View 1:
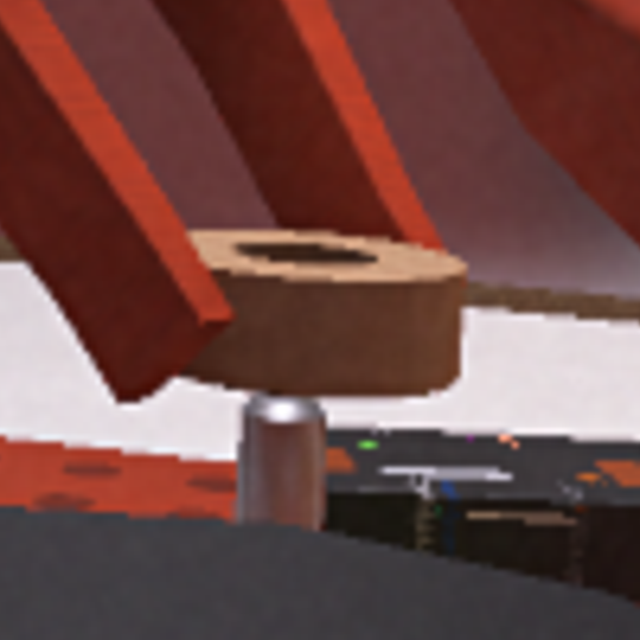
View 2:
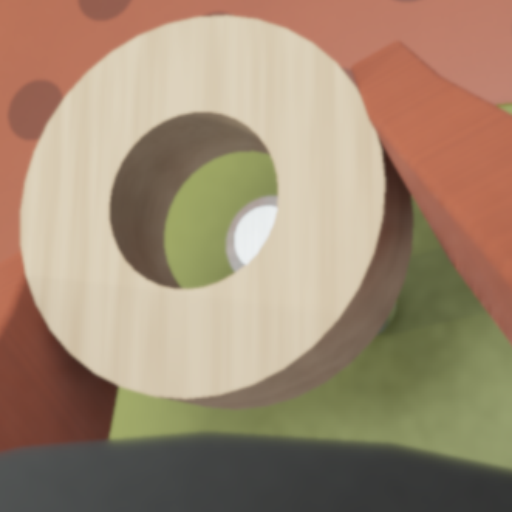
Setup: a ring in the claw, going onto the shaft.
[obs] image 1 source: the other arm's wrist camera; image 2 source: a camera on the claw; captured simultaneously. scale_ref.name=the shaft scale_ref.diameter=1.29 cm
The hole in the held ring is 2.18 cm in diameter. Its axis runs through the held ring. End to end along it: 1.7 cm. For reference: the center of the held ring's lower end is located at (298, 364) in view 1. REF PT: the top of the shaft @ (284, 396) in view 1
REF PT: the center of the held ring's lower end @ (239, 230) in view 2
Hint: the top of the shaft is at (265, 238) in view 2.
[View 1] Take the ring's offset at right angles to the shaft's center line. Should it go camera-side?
Yes.
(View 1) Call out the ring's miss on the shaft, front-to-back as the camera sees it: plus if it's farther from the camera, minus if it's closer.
+0.8 mm
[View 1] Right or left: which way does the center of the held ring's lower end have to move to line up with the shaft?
left
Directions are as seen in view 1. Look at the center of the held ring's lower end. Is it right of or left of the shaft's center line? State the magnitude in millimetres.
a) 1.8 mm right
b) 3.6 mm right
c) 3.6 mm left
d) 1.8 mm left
a
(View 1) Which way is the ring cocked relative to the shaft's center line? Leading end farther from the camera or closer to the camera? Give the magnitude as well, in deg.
0°
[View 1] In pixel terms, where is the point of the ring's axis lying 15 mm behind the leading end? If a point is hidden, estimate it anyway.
(304, 264)
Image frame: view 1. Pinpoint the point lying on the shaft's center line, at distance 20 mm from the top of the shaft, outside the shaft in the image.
(292, 262)
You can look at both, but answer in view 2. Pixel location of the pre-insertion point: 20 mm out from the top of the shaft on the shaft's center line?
(210, 201)
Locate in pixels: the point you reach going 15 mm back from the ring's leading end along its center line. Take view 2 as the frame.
(196, 202)
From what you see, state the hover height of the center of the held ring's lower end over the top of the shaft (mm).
4.8 mm
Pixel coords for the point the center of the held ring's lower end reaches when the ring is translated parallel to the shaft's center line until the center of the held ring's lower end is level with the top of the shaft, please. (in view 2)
(251, 238)
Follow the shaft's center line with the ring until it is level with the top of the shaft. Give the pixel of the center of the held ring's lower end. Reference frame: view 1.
(296, 396)
